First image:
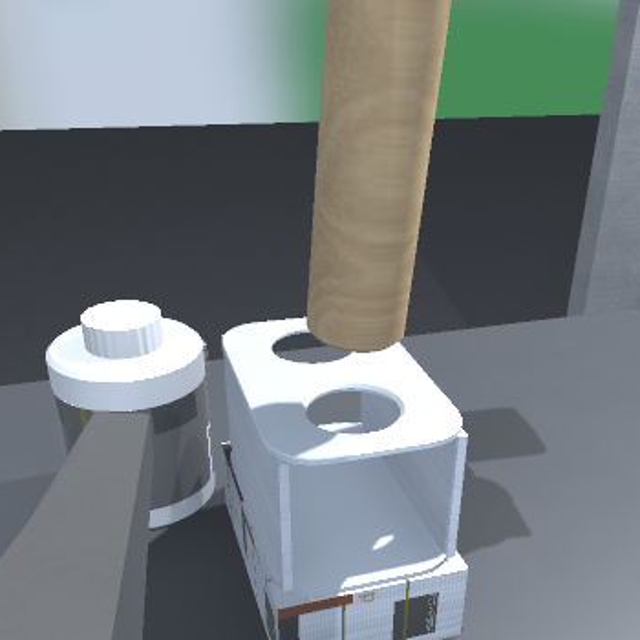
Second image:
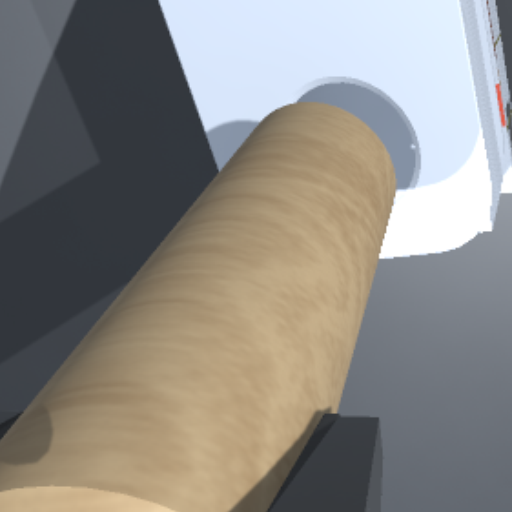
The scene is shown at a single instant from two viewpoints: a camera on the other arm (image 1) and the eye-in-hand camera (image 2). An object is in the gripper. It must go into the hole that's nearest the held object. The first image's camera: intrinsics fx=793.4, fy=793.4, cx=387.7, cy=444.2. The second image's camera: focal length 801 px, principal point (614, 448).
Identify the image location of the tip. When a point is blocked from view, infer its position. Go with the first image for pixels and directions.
(355, 332)
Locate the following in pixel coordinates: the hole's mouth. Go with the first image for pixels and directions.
(353, 407)
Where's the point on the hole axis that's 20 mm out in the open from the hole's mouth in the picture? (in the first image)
(354, 350)
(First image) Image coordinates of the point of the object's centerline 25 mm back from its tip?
(363, 254)
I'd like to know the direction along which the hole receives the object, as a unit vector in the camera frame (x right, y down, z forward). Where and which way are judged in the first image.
[-0.04, 0.85, 0.53]
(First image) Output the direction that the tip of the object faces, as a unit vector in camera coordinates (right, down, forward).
[-0.12, 0.82, 0.57]
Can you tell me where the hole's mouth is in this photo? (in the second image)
(349, 152)
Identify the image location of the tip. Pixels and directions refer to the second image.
(324, 174)
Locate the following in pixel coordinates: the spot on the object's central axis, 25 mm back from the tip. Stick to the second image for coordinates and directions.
(301, 218)
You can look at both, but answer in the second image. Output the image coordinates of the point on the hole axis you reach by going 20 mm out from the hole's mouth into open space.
(329, 174)
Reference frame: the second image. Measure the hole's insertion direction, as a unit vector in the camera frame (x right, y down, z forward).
[-0.06, -0.55, 0.83]
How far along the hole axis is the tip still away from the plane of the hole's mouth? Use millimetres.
25.4 mm
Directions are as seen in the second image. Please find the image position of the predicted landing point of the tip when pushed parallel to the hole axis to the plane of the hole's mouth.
(350, 145)
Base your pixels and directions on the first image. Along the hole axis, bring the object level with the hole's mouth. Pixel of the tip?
(353, 404)
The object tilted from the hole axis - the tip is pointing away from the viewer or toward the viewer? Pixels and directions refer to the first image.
Away
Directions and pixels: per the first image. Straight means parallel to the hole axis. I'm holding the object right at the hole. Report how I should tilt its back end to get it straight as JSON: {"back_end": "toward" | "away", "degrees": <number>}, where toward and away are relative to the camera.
{"back_end": "away", "degrees": 3}
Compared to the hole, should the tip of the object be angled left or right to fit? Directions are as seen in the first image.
Right.
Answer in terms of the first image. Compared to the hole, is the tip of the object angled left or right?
Left.
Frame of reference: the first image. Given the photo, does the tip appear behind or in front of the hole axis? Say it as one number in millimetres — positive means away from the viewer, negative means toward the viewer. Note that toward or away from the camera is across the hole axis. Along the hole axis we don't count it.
+1.6
